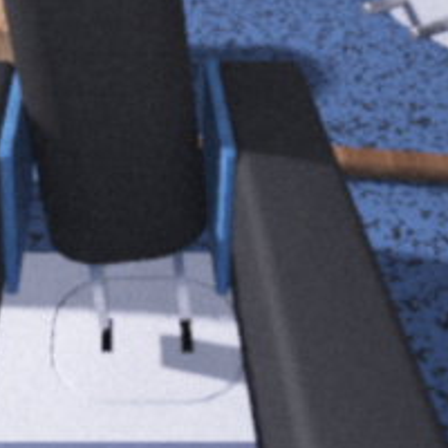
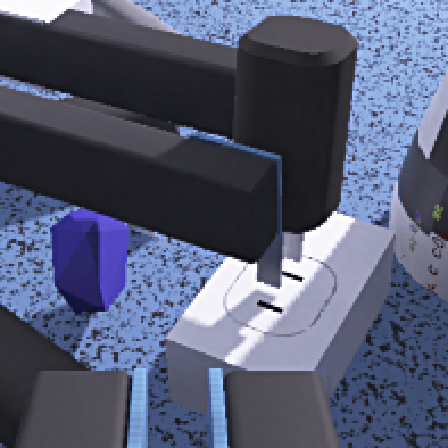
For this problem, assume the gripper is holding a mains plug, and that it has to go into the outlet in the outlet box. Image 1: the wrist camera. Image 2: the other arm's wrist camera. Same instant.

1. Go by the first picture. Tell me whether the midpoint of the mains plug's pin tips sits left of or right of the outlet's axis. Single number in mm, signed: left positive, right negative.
0.4
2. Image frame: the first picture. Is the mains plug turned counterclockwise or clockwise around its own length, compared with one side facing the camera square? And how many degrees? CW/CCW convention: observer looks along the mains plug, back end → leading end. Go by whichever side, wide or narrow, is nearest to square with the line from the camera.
5° clockwise
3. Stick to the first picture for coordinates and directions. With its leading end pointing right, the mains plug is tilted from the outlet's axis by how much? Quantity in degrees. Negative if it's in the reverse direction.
8
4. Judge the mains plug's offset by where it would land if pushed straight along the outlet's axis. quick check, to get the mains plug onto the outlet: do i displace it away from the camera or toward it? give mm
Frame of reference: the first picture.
away from the camera, 0.7 mm
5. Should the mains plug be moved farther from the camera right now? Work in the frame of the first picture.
Yes
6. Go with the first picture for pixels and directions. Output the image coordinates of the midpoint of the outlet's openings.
[146, 335]
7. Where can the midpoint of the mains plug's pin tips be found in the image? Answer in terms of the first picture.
[144, 309]
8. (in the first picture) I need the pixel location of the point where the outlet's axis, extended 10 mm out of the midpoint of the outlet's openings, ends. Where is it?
[147, 285]
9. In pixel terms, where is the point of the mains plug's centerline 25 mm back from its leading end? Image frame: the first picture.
[124, 177]
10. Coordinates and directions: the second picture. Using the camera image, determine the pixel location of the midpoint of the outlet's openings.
[280, 291]
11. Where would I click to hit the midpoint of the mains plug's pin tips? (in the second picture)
[279, 271]
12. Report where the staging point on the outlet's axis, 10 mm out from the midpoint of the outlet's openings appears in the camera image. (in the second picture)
[281, 261]
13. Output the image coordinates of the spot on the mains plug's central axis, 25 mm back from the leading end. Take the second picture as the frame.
[286, 185]
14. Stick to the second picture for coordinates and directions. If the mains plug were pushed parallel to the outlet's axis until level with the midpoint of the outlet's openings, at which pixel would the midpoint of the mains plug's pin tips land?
[278, 289]
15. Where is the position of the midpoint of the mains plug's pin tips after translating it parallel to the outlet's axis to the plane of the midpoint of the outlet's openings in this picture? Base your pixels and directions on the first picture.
[144, 339]
